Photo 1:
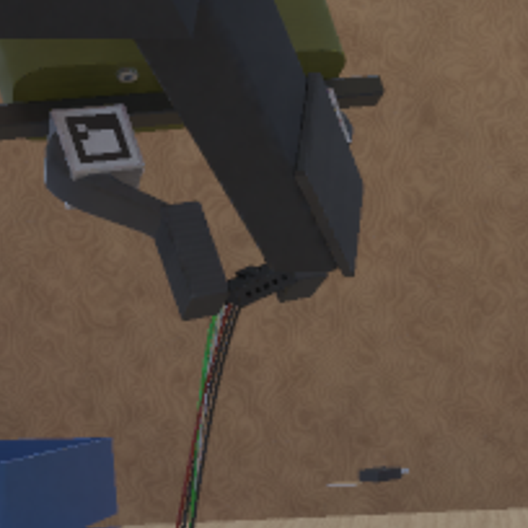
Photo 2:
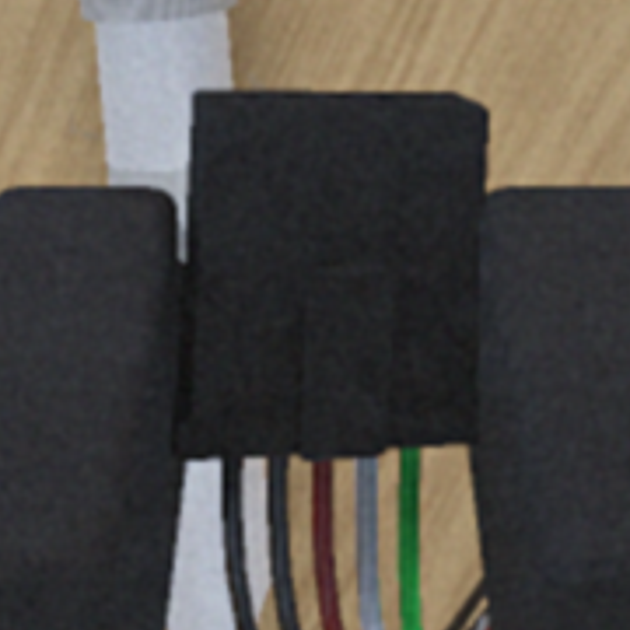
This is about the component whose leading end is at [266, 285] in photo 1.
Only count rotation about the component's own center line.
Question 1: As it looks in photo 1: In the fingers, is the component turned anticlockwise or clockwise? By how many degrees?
14.8 degrees anticlockwise

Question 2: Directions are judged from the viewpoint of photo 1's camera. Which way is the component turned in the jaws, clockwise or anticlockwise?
anticlockwise

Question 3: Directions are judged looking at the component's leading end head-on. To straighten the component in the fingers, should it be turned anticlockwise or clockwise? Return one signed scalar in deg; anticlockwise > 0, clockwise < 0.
-14.8
